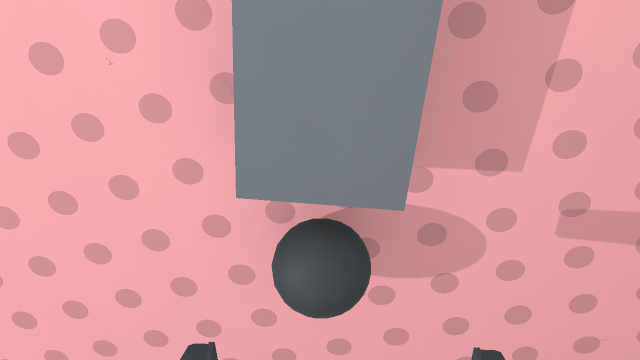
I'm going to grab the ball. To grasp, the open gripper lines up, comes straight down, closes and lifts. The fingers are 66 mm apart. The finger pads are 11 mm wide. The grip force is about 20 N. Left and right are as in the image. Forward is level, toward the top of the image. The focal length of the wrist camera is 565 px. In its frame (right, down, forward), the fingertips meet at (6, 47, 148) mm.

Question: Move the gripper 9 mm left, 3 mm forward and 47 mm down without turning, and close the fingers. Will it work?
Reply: No.

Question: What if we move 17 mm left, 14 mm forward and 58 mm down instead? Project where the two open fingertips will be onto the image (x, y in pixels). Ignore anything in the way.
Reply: (195, 185) and (393, 187)

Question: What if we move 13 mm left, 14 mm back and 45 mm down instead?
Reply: (210, 276) and (403, 279)

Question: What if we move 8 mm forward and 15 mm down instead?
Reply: (225, 293) and (464, 297)

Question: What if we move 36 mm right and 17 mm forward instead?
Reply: (357, 313) and (633, 318)

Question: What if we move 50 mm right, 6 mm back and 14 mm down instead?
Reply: (401, 336) and (636, 341)
